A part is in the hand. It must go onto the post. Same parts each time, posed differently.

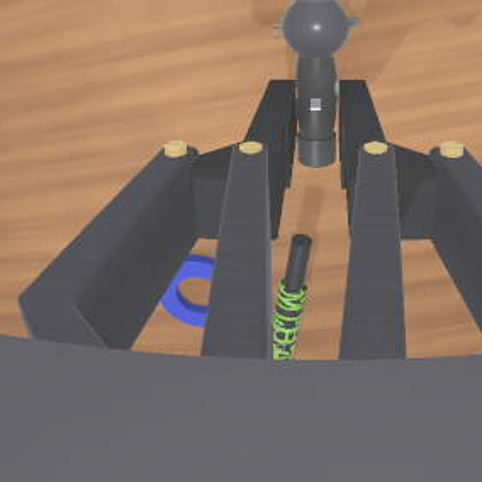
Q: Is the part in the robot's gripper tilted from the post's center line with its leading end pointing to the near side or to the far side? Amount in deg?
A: near side, 2°
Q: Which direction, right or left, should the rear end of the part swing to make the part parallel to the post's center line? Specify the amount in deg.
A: right, 10°
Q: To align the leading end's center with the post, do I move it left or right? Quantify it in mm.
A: right, 0.1 mm
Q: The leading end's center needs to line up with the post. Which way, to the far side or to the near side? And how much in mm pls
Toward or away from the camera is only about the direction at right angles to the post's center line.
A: far side, 4.0 mm

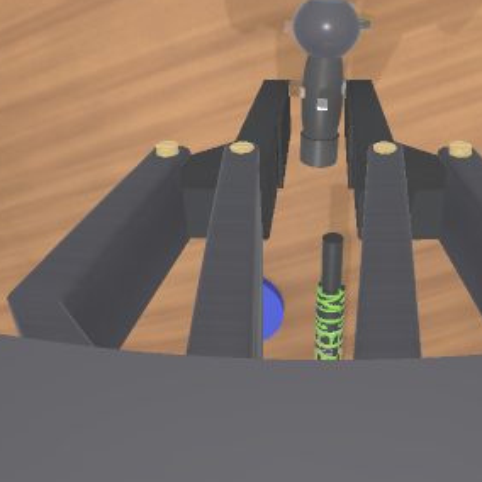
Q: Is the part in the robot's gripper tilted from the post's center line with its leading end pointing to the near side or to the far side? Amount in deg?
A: 0°
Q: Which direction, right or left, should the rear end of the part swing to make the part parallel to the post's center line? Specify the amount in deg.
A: left, 2°
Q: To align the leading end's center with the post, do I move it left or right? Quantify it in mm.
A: right, 5.1 mm
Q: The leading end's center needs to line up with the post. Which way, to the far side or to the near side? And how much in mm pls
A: far side, 2.5 mm

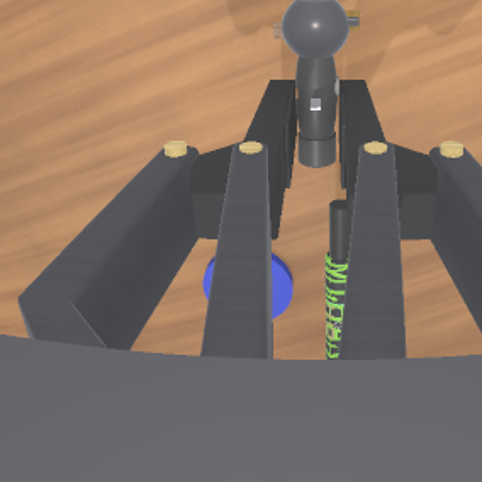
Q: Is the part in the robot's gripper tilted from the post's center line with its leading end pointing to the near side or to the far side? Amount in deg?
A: 0°
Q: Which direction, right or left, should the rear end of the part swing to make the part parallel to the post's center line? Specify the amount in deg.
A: 0°
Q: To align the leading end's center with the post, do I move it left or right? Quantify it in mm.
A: right, 6.8 mm
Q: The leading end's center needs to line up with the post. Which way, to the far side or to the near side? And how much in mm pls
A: far side, 3.2 mm

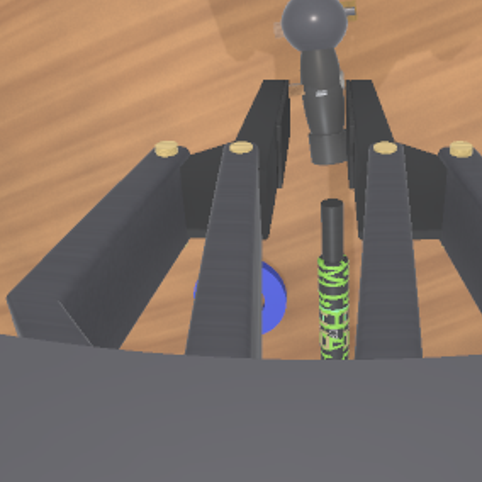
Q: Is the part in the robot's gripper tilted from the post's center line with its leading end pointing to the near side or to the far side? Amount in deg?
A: near side, 7°
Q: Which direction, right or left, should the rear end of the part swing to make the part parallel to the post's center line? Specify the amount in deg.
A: right, 6°
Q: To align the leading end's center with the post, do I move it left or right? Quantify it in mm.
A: right, 0.1 mm
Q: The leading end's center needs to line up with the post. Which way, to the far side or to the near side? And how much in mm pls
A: far side, 3.1 mm
